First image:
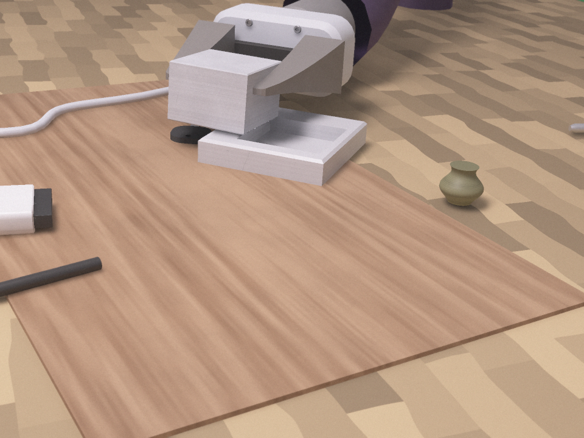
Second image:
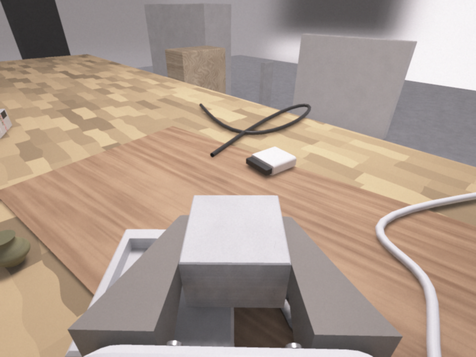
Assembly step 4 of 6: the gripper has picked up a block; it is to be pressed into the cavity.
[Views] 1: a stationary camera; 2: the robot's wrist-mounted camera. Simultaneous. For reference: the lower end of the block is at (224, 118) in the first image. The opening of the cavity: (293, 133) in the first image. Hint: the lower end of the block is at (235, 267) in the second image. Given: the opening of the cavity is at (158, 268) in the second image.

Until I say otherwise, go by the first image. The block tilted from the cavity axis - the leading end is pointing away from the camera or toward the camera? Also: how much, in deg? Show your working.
If it were straight, the block would be seen about 73° from end-on
It's seen about 75° from end-on
Its top leans 75 - 73 = 2° away from the camera, so its leading end points toward the camera
Answer: 2° toward
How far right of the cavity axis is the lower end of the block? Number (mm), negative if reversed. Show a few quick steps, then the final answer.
Leading end at (224, 118), cavity at (293, 133)
Gap along the axis ≈ 1.6 mm
Pushed straight in, it lands at (224, 121)
Its miss has a component of 69.9 px left
Scale that way ≈ 1.7 px/mm
Offset = 69.9 / 1.7 = 41.1 mm
Answer: -41.1
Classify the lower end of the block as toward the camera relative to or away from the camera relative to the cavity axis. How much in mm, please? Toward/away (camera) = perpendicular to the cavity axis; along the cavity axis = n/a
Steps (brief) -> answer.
The first image: leading end at (224, 118), cavity at (293, 133)
The second image: leading end at (235, 267), cavity at (158, 268)
Let g be the gap along the axis, d the offset away from the first image's camera, and s the offset to the right in the first image
s ≈ -41.1 mm
In the first image it looks 6.6 mm out along the axis: 0.95 g + 0.31 d + 0.01 s = 6.6
In the second image it looks -11.7 mm out along the axis: 0.67 g - 0.74 d - 0.02 s = -11.7
Solving: g = 1.4 mm, d = 18.2 mm
Answer: 18.2 mm away
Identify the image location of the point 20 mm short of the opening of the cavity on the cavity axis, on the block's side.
(295, 100)
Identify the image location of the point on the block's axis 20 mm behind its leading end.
(226, 85)
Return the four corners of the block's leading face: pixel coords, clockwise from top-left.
(169, 119), (207, 104), (276, 117), (243, 134)
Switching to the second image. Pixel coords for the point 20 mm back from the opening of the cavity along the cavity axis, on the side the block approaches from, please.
(153, 243)
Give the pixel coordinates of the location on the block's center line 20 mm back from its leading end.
(235, 244)
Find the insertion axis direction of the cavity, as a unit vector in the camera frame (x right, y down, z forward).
[-0.01, 0.84, 0.54]
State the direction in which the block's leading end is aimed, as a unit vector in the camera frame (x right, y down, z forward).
[0.01, 0.82, 0.57]
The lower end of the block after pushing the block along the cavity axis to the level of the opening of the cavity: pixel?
(235, 269)
